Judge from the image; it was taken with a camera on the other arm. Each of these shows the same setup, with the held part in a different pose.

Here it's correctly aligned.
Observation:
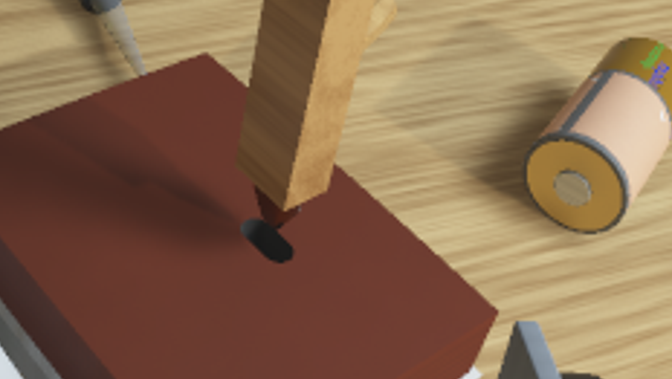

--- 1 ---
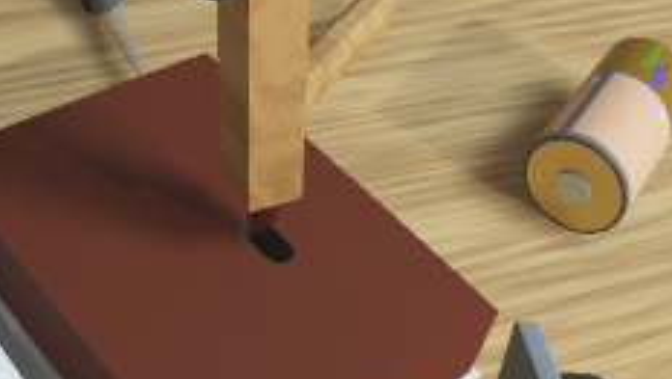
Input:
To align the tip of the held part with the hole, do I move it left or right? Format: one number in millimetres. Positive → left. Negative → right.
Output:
-2
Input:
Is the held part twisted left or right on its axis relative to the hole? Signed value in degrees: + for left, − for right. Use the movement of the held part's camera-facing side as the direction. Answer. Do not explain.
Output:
16
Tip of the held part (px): (259, 228)
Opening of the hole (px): (267, 240)
